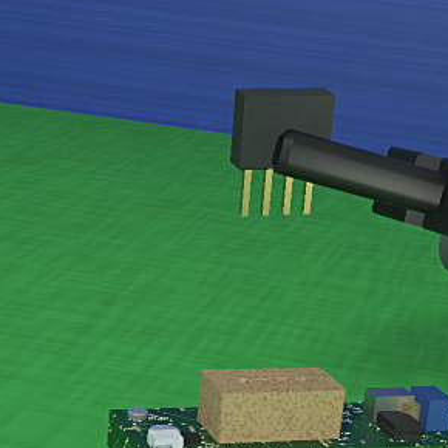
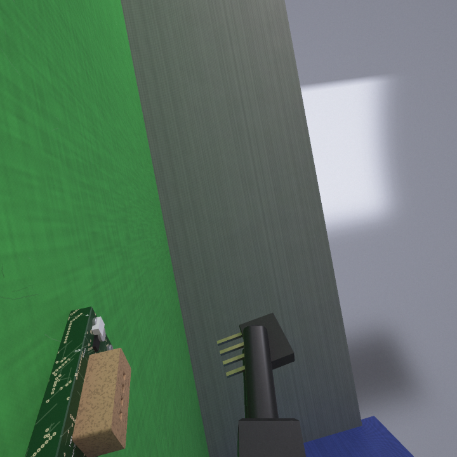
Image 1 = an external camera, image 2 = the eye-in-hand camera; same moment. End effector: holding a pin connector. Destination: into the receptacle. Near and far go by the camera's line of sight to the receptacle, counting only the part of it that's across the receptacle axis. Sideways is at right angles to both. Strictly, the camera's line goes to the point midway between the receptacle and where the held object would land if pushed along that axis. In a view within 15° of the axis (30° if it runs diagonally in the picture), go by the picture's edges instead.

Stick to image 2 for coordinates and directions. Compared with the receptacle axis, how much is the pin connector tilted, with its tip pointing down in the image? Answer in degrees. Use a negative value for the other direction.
+6.2
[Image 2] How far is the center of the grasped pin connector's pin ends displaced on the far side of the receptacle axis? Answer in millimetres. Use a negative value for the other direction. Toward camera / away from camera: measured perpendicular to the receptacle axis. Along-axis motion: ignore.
+2
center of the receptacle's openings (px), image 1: (273, 380)
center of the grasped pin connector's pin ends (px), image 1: (274, 214)
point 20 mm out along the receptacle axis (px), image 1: (283, 300)
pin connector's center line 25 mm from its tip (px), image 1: (284, 105)
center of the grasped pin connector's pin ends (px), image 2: (221, 358)
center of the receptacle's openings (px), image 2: (122, 394)
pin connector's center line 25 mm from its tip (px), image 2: (276, 338)
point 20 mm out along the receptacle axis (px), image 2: (173, 381)
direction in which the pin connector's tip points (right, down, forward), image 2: [-0.95, 0.30, -0.12]
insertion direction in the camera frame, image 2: [-0.97, 0.19, -0.12]
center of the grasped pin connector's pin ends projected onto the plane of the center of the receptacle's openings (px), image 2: (123, 382)
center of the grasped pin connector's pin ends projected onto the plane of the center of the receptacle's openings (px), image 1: (255, 380)
